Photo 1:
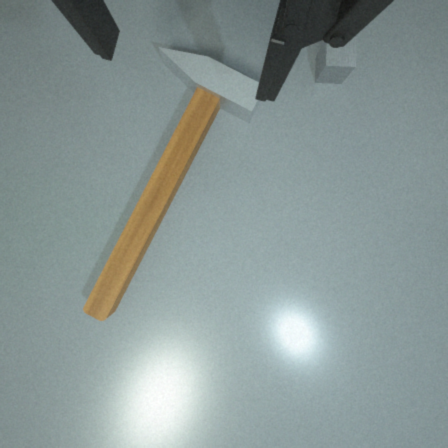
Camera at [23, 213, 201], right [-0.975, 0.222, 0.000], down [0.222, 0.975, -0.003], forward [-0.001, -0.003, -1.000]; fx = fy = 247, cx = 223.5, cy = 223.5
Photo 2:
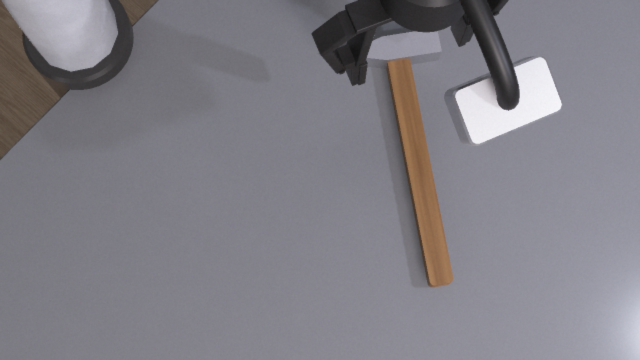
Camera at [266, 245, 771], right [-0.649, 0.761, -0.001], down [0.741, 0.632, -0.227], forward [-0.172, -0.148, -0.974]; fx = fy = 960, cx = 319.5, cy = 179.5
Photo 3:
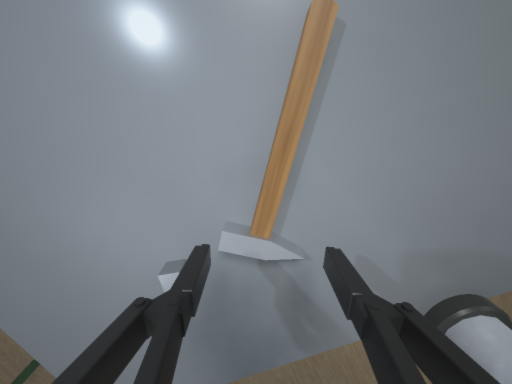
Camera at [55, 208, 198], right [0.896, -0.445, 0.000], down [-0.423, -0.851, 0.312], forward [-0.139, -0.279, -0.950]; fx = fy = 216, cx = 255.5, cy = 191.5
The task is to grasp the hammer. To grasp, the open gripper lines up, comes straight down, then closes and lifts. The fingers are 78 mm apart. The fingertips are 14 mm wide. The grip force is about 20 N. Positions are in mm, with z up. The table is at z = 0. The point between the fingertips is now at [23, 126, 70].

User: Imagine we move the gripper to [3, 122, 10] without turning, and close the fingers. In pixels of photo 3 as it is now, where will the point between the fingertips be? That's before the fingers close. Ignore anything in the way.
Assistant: [247, 229]

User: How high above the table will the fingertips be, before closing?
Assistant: 10 mm

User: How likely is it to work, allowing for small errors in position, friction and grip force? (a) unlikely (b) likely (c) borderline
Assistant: b

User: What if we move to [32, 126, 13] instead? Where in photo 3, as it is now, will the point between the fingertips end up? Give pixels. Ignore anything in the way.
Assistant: [273, 215]

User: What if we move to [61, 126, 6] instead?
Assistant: [300, 200]
